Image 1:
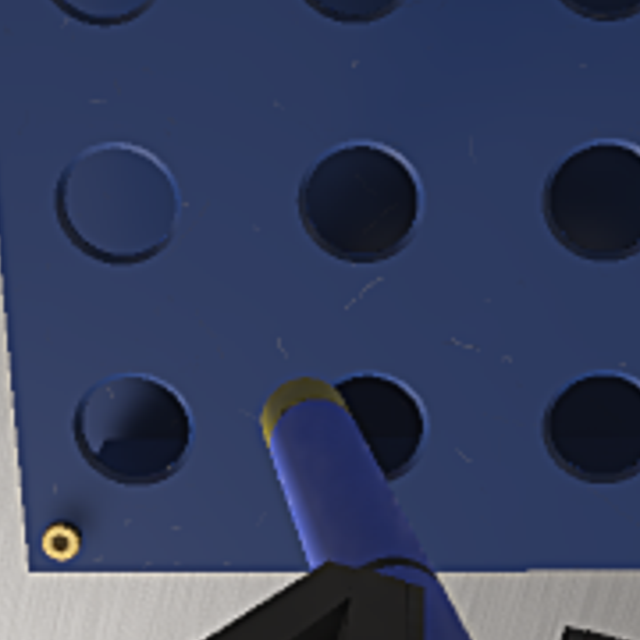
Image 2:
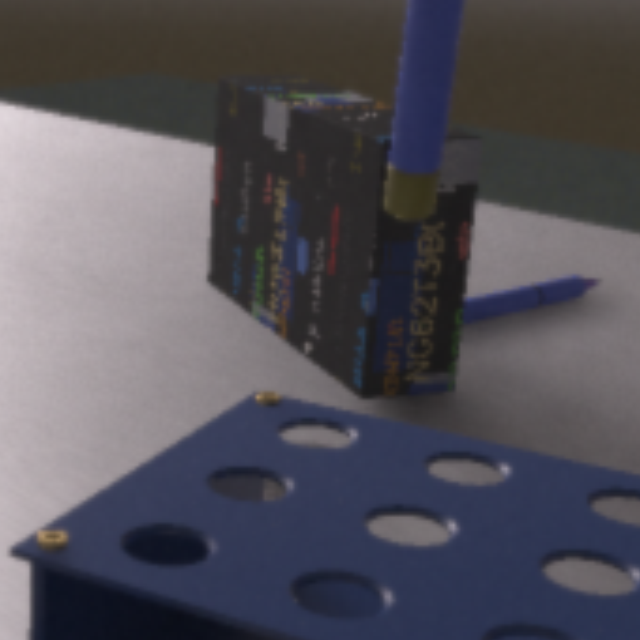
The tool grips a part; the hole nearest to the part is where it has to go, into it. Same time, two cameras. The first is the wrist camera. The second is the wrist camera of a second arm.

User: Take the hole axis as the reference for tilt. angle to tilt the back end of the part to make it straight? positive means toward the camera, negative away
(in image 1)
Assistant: -10°
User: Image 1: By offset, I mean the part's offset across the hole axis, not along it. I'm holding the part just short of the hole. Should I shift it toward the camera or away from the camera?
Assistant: I should shift it toward the camera.
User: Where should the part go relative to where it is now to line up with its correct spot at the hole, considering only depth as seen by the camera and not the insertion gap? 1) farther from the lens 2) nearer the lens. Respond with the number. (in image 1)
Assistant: 2
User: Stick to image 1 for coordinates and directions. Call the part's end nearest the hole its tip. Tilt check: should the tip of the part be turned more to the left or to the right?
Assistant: right
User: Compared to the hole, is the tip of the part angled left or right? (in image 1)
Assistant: Left.
